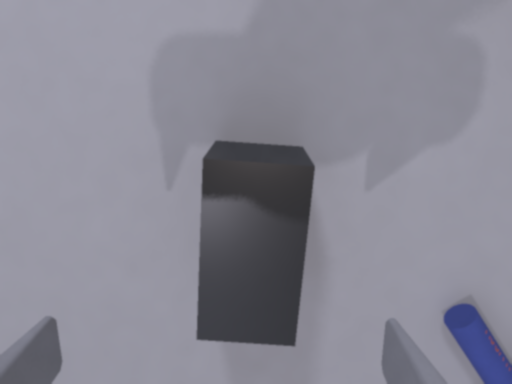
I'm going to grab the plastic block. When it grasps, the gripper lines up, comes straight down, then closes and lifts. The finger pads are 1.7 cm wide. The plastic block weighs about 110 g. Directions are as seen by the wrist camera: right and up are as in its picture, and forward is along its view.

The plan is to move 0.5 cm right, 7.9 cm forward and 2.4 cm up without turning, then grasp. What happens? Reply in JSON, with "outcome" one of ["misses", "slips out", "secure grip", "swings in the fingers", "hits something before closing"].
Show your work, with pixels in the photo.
Open fingertips: (154, 224) and (339, 225)
Their height above the table: 0.6 cm
Way in: clear.
The fingers overlap it by 3.6 cm from their tips.
Width at the pads: 3.9 cm
Once gripped, the pads press on it head-on.
Weight: about 110 g
Center of mass: (253, 236), 0.1 cm horizontally from the middle of where it's gripped
The pads can hold that.
Answer: {"outcome": "secure grip"}
